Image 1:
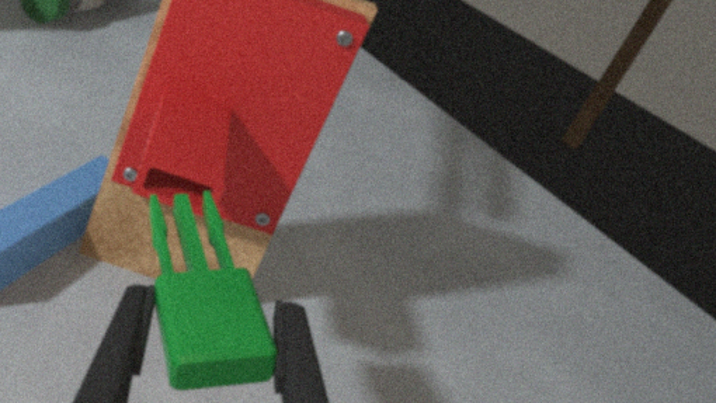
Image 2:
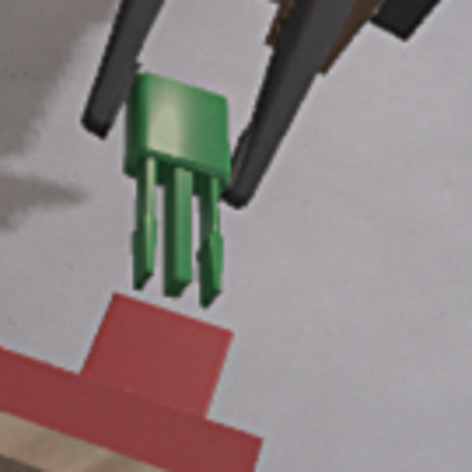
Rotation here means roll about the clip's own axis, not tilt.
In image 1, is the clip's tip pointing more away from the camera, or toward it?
Away
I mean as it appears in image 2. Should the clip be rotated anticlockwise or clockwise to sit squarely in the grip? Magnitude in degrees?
1 deg clockwise
